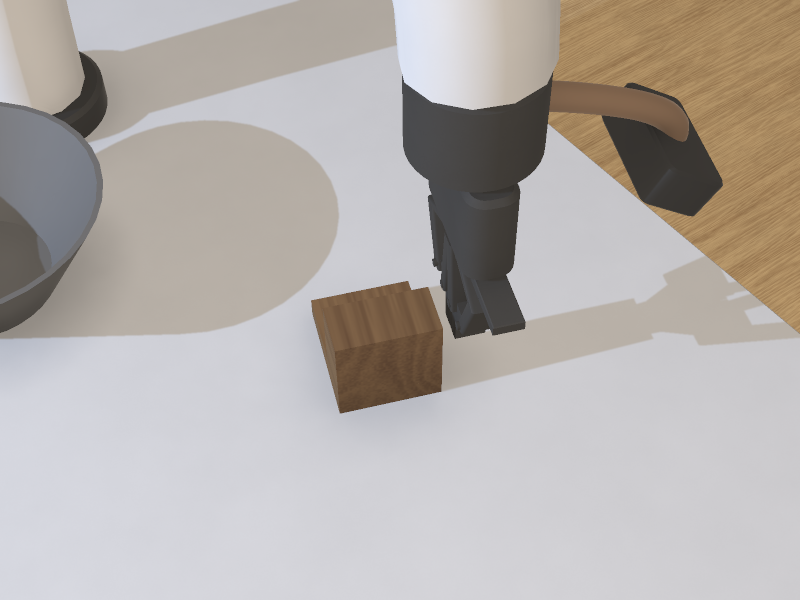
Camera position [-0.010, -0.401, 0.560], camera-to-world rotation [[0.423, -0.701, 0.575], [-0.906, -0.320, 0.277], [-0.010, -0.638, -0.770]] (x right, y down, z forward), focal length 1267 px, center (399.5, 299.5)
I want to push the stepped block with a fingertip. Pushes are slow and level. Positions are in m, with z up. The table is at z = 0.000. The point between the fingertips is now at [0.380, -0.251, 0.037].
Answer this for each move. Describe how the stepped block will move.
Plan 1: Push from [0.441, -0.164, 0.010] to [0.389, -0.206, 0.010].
It slides, and turns clockwise by about 5° (seen from above).
